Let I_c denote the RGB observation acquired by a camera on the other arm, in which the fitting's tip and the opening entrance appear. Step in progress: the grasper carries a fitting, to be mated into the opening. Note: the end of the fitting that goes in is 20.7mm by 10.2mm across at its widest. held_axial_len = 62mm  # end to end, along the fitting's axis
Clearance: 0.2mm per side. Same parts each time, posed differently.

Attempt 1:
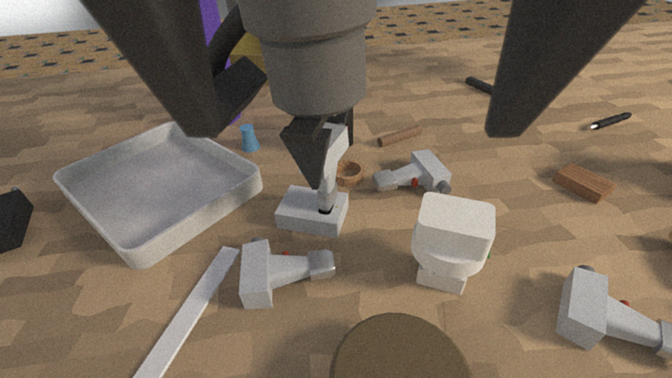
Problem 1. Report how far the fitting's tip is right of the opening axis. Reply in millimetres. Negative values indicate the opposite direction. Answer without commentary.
1
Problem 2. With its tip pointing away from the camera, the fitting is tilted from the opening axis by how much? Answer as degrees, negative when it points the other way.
0.0
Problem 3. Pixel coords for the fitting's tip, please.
(328, 204)
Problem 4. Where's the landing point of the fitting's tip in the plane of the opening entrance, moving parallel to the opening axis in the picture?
(328, 204)

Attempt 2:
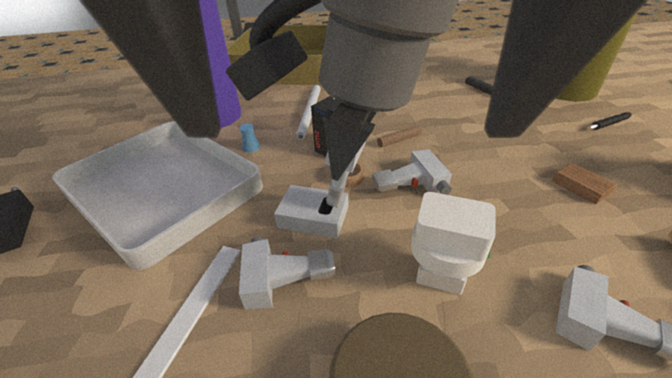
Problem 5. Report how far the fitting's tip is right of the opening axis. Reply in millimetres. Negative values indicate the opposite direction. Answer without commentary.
6
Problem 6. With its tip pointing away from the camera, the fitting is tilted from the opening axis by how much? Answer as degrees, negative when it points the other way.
-1.6
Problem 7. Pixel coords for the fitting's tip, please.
(334, 199)
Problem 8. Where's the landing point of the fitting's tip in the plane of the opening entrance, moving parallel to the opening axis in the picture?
(334, 203)

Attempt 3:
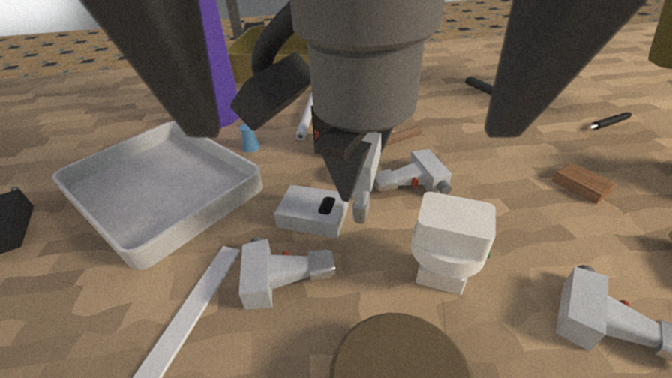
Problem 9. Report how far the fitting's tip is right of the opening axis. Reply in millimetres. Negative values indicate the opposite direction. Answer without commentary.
26
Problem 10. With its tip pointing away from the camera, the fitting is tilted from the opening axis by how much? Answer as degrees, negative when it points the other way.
0.0
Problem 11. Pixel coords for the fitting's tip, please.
(361, 215)
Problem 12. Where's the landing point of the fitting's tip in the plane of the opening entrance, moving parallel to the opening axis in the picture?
(361, 217)

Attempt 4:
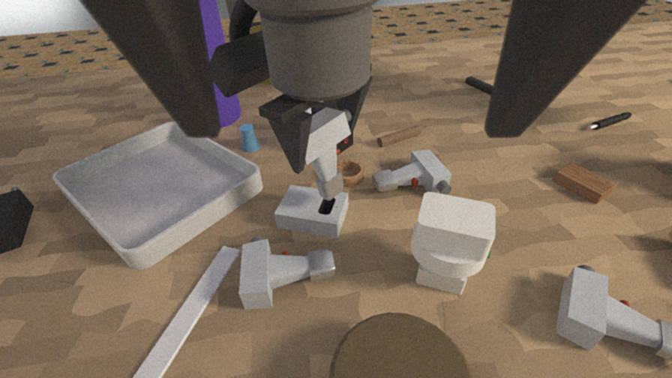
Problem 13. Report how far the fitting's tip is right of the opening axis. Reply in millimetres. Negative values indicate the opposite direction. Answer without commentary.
5
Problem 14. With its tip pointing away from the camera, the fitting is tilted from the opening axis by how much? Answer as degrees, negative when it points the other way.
-2.4
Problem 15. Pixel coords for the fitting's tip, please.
(332, 193)
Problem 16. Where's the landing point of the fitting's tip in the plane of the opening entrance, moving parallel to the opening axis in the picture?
(333, 205)

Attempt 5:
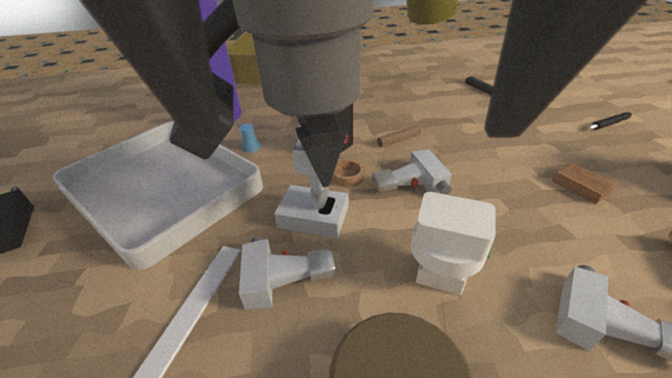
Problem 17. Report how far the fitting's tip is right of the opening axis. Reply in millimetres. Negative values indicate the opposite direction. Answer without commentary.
-5
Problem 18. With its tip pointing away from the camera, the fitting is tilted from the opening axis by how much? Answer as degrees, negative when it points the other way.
0.0
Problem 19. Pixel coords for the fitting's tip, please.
(320, 201)
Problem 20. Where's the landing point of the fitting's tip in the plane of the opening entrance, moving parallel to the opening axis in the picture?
(320, 203)

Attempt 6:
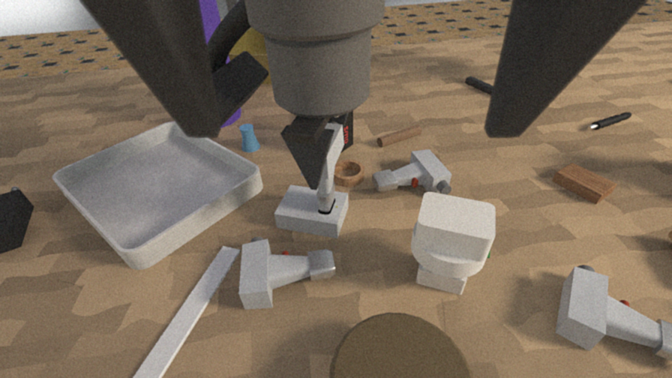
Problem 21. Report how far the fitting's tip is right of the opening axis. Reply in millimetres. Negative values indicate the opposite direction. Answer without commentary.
0
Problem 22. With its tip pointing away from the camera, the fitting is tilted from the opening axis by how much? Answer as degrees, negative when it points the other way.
0.0
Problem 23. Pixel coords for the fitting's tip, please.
(326, 204)
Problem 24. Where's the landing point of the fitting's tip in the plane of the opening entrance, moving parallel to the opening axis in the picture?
(327, 205)

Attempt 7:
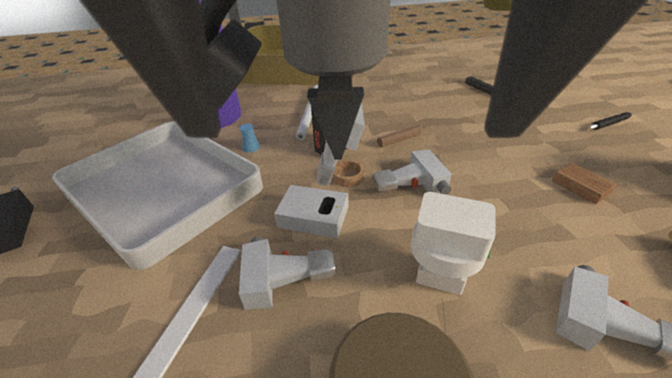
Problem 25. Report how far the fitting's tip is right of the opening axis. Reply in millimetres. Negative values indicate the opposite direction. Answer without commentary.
-2
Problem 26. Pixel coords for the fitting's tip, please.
(322, 178)
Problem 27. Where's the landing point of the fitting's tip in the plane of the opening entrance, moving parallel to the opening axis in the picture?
(324, 205)

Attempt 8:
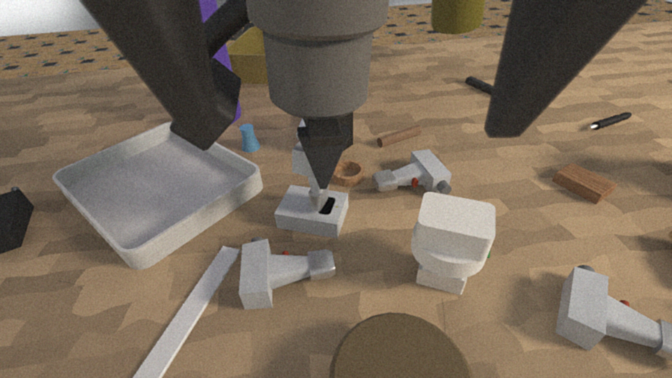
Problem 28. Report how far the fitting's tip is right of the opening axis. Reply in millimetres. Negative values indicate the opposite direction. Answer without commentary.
-6
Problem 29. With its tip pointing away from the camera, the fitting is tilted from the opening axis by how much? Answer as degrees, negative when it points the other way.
0.4
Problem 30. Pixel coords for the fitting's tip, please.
(318, 204)
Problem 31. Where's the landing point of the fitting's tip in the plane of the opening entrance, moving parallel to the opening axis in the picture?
(319, 207)
